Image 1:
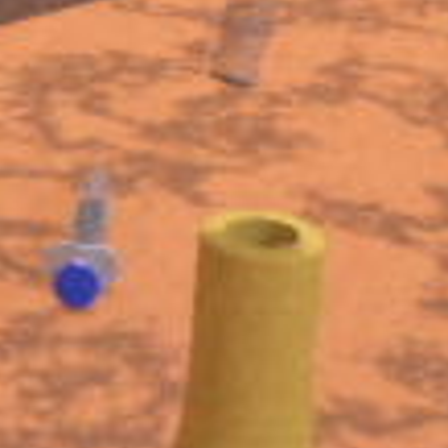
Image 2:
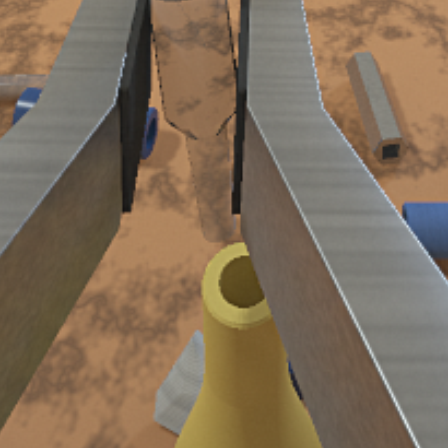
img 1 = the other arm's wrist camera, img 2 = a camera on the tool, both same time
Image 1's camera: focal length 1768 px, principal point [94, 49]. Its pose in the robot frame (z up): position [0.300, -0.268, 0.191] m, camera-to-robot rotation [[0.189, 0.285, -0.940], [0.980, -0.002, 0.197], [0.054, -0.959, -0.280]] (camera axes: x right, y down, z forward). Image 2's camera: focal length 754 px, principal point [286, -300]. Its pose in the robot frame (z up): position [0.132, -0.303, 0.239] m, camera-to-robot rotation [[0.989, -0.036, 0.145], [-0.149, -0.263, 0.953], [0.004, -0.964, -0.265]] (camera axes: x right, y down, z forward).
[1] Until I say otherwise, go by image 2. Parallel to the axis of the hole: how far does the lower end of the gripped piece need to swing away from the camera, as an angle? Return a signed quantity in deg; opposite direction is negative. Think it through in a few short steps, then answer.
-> If it were straight, the gripped piece would be seen about 40° from end-on
It's seen about 52° from end-on
Its upper end leans 52 - 40 = 12° further from the camera, so its lower end points nearer to the camera
Answer: 12
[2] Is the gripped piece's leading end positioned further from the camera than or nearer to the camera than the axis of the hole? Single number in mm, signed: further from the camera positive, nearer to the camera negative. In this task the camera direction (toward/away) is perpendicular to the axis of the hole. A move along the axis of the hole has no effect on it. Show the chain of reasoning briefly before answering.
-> Image 2: lower end at [219, 229], hole at [245, 280]
Image 1: lower end at [230, 81], hole at [262, 232]
Let g be the gap along the axis, d the offset away from image 2's camera, and s the offset to the right in image 2
s ≈ -3.6 mm
In image 2 it looks 6.0 mm out along the axis: 0.6 g + 0.8 d + 0.02 s = 6.0
In image 1 it looks 14.7 mm out along the axis: 0.93 g + 0.09 d - 0.36 s = 14.7
Solving: g = 14.7 mm, d = -3.5 mm
Answer: -3.5
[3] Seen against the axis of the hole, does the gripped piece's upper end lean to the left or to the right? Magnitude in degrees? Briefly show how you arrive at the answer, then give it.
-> Lower end at [219, 229]
30 mm back along its center line: [191, 25]
If it were straight, that would be at [214, 49]
The difference has a component of 24.6 px to the left
At about 7.52 px/mm, that's 24.6 / 7.52 = 3.3 mm
Its upper end leans asin(3.3 / 30) = 6° that way, so its lower end points to the right
Answer: 6 degrees left
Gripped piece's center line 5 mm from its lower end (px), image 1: [243, 33]
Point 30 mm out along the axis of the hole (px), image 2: [242, 118]
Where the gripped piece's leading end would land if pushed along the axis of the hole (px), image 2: [221, 308]
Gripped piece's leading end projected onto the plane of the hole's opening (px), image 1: [220, 219]
